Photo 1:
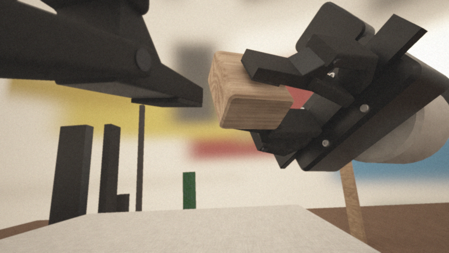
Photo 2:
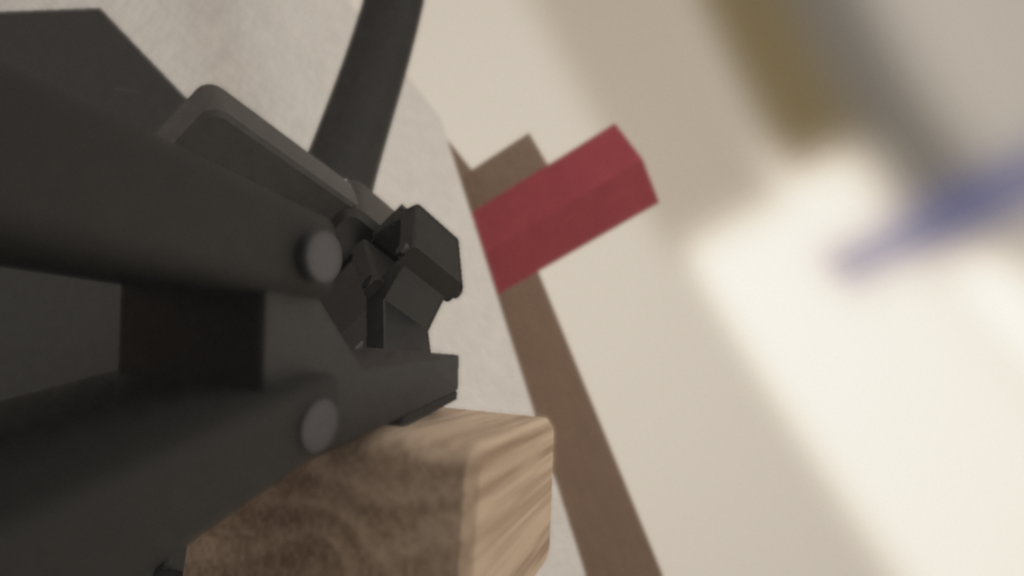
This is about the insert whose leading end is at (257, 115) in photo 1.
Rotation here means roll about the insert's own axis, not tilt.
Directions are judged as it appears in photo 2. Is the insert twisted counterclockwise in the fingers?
No
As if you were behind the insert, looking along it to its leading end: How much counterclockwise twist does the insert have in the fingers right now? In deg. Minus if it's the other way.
-9
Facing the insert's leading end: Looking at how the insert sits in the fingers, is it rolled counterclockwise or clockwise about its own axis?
Counterclockwise
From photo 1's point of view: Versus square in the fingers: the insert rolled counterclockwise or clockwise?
Counterclockwise
